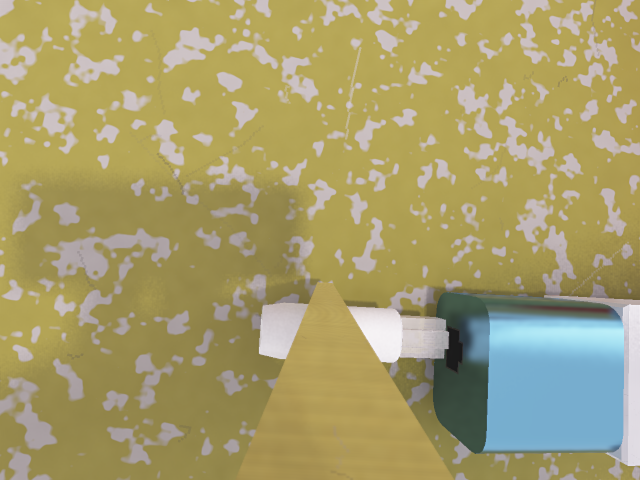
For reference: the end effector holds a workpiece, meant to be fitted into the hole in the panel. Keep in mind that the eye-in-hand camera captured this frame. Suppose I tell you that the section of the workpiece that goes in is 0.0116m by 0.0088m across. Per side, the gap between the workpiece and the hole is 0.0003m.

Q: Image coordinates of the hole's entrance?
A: (452, 349)

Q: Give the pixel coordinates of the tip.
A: (440, 337)

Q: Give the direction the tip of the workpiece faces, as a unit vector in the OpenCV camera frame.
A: [0.98, 0.08, 0.17]

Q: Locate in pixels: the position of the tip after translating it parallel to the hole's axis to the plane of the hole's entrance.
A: (452, 337)

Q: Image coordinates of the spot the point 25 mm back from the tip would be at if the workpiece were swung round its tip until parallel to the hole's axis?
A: (362, 334)

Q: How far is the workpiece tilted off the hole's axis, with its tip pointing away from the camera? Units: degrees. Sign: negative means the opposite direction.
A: 2

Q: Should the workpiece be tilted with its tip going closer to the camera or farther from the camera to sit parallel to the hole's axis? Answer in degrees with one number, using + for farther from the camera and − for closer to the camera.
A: -2

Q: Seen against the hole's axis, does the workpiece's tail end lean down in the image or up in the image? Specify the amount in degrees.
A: 0 degrees
